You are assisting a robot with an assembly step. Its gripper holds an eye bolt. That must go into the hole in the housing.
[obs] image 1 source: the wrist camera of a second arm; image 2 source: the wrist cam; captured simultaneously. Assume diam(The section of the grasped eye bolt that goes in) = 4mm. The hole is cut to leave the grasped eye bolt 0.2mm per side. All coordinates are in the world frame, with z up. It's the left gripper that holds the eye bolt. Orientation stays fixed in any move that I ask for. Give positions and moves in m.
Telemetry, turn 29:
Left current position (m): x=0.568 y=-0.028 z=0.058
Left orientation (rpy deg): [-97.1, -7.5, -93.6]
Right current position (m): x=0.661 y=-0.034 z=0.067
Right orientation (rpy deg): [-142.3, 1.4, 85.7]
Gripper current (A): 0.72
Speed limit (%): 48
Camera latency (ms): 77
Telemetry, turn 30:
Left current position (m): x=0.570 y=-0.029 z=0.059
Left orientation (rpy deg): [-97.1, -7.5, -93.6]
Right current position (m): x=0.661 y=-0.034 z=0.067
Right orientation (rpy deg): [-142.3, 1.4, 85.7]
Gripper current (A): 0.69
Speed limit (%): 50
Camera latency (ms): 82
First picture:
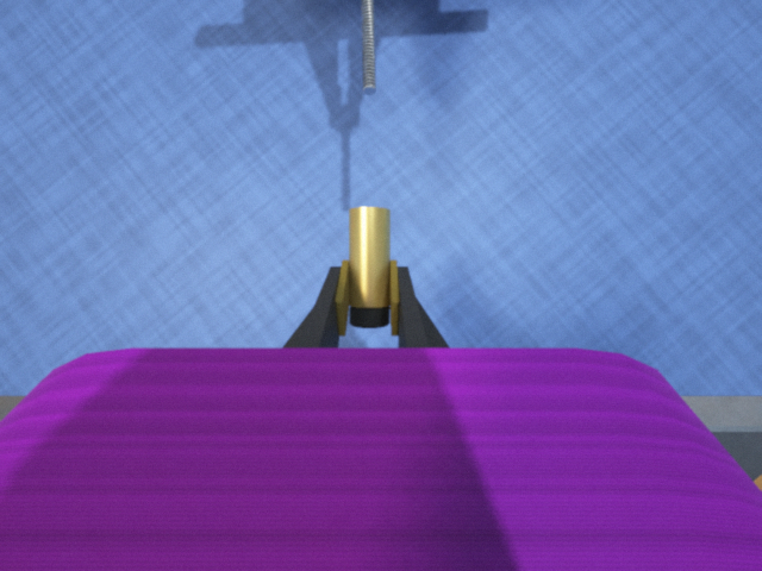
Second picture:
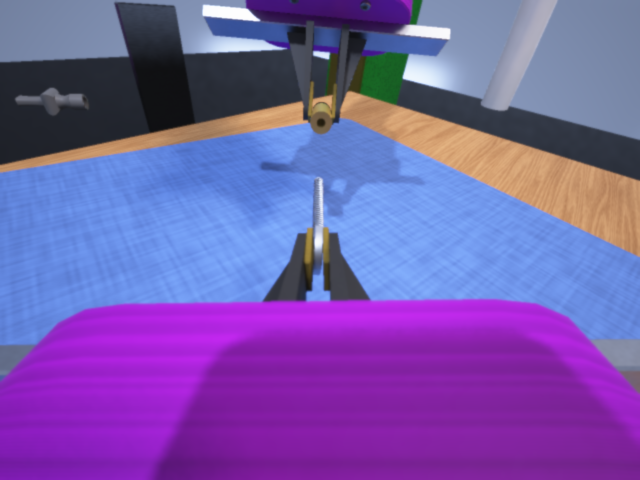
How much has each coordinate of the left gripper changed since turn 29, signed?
x=0.002 y=-0.001 z=0.001
